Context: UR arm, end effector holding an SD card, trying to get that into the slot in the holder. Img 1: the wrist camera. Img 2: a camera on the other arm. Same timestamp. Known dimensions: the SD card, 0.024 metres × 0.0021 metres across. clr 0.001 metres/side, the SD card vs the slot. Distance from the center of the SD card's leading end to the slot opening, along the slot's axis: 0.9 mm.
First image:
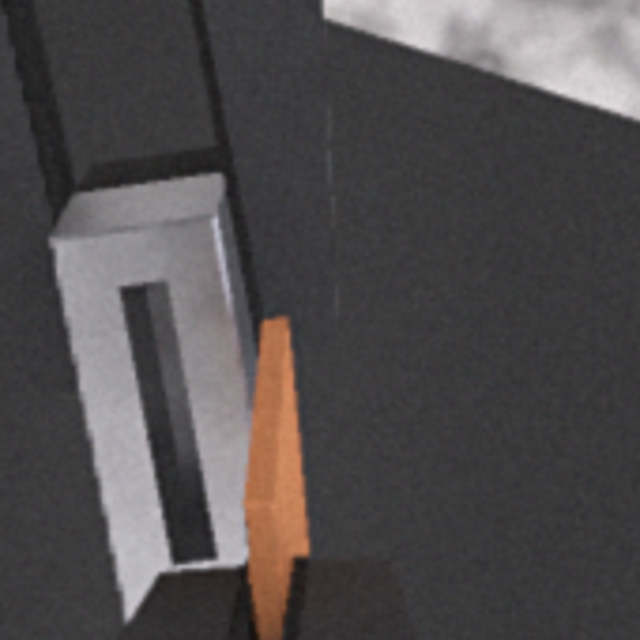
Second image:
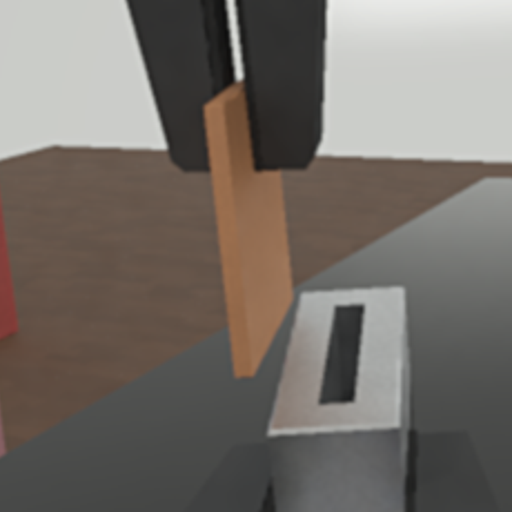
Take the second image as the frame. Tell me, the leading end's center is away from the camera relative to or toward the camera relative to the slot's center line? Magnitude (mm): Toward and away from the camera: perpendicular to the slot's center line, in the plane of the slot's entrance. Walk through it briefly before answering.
The second image: leading end at (266, 336), slot at (343, 349)
The first image: leading end at (287, 446), slot at (169, 425)
Let g be the gap along the axis, d the offset away from the second image's camera, and s the offset to the right in the second image
s ≈ -9.3 mm
In the second image it looks 2.7 mm out along the axis: 0.89 g + 0.45 d + 0.02 s = 2.7
In the first image it looks -0.7 mm out along the axis: 0.4 g + 0.78 d + 0.49 s = -0.7
Solving: g = 1.0 mm, d = 4.4 mm
So: 4.4 mm away
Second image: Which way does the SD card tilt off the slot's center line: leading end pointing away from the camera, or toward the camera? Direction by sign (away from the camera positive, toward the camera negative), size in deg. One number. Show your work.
If it were straight, the SD card would be seen about 64° from end-on
It's seen about 68° from end-on
Its rear end leans 68 - 64 = 4° away from the camera, so its leading end points toward the camera
So: -4
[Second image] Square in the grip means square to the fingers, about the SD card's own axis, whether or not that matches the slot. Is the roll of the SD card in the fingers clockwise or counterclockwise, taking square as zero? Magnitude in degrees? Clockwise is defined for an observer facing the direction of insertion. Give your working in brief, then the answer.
Across its leading end, its midline runs from (258, 336) to (274, 336)
Square in the fingers, that would run from (258, 336) to (274, 336)
So it's rolled about 0°
So: 0°
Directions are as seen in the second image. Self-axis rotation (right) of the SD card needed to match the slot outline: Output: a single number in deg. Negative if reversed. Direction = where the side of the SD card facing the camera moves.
5
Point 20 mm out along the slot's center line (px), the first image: (141, 529)
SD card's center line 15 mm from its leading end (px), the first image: (281, 534)
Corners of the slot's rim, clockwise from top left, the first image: (118, 286), (167, 279), (218, 559), (171, 566)
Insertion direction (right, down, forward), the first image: [-0.02, -0.23, 0.97]
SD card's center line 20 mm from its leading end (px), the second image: (250, 182)
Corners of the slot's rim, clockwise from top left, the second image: (334, 305), (365, 303), (354, 403), (317, 405)
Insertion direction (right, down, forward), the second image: [0.05, 0.95, 0.30]
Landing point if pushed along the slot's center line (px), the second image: (267, 342)
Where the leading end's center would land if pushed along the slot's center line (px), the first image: (287, 442)
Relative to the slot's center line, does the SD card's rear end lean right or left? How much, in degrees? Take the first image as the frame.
1° right
